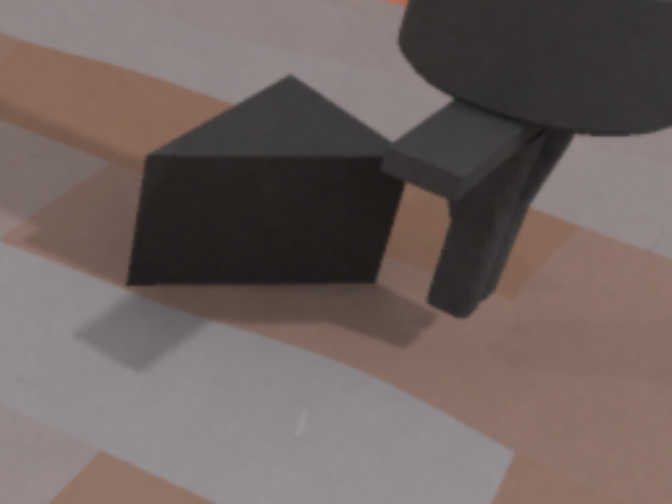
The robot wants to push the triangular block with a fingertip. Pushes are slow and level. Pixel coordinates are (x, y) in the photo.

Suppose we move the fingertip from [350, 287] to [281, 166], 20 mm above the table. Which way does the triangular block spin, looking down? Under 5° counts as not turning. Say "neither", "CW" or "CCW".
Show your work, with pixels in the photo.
In the photo, it goes mostly up.
The center of mass is at [270, 191].
The push's line passes right of the center of mass.
Pushing up, right of the center of mass, turns it counterclockwise.
Answer: CCW
